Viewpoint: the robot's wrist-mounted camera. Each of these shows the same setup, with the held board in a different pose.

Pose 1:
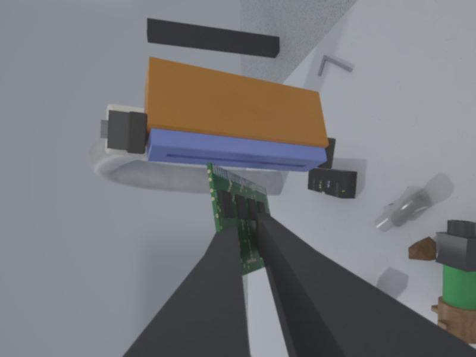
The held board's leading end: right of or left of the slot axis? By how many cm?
Left, 0.08 cm
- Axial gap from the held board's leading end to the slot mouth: 0.58 cm

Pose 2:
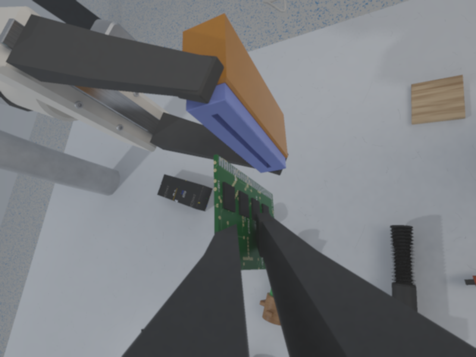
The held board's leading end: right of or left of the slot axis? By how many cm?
Left, 0.01 cm
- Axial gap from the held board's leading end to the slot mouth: 1.67 cm

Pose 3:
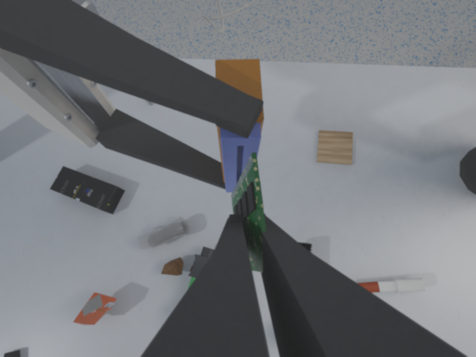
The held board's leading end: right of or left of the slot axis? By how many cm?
Right, 0.06 cm
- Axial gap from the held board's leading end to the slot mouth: 0.97 cm

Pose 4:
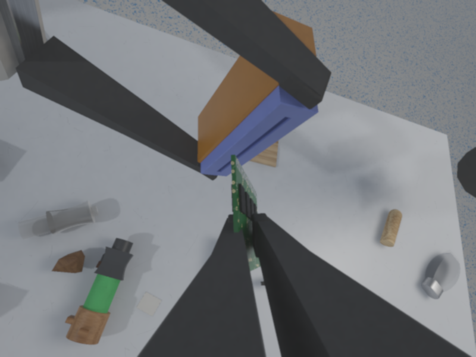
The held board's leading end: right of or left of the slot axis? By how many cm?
Left, 0.03 cm
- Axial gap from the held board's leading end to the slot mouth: 1.29 cm

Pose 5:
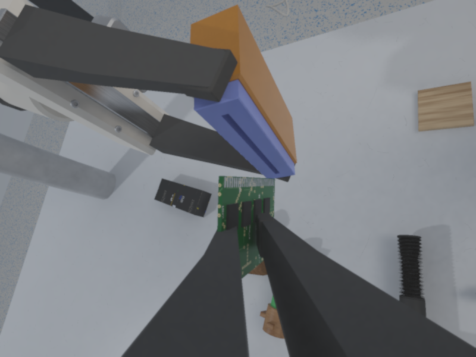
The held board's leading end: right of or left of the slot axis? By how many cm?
Left, 0.23 cm
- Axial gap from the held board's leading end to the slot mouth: 1.23 cm

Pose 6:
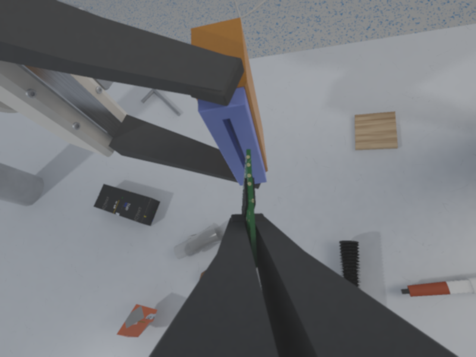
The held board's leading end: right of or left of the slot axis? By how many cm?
Right, 0.07 cm
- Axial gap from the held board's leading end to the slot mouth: 0.99 cm

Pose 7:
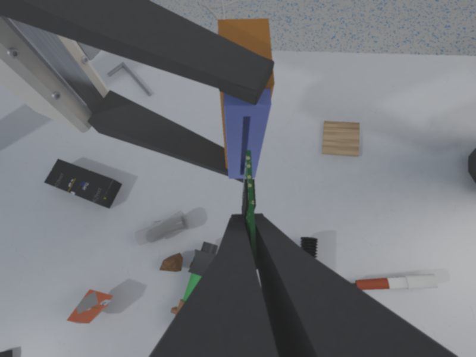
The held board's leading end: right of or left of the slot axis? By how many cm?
0.00 cm
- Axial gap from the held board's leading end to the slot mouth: 1.35 cm
